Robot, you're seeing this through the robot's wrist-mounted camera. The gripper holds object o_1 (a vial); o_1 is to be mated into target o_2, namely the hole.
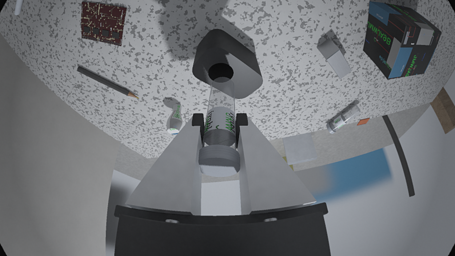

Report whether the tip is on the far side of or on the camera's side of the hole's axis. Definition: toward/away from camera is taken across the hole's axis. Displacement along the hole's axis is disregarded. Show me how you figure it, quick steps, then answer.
Tip at [222, 86], hole at [220, 73]
Gap along the axis ≈ 11.0 mm
Pushed straight in, it lands at [222, 78]
Its miss has a component of 5.0 px away from the camera
Scale that way ≈ 0.84 px/mm
Offset = 5.0 / 0.84 = 6.0 mm
=> Far side

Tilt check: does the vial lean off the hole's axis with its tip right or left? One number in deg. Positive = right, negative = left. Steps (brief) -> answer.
Tip at [222, 86]
50 mm back along its center line: [220, 130]
If it were straight, that would be at [223, 136]
The difference has a component of 3.6 px left
At about 1.49 px/mm, that's 3.6 / 1.49 = 2.4 mm
Its rear end leans asin(2.4 / 50) = 3° that way, so its tip points right
=> 3

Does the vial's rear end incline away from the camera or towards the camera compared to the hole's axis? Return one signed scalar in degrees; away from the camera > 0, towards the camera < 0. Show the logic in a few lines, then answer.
Tip at [222, 86]
50 mm back along its center line: [220, 130]
If it were straight, that would be at [223, 136]
The difference has a component of 5.4 px towards the camera
At about 0.75 px/mm, that's 5.4 / 0.75 = 7.2 mm
Its rear end leans asin(7.2 / 50) = 8° that way, so its tip points away from the camera
=> -8

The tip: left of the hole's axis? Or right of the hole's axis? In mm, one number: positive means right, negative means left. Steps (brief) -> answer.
Tip at [222, 86], hole at [220, 73]
Gap along the axis ≈ 11.0 mm
Pushed straight in, it lands at [222, 78]
Its miss has a component of 1.9 px right
Scale that way ≈ 1.1 px/mm
Offset = 1.9 / 1.1 = 1.7 mm
=> 1.7

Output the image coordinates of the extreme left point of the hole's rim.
[208, 73]

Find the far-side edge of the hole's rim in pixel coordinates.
[220, 82]

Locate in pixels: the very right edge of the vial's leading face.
[233, 86]

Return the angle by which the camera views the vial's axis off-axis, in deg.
35 degrees

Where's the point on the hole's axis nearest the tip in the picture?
[220, 81]
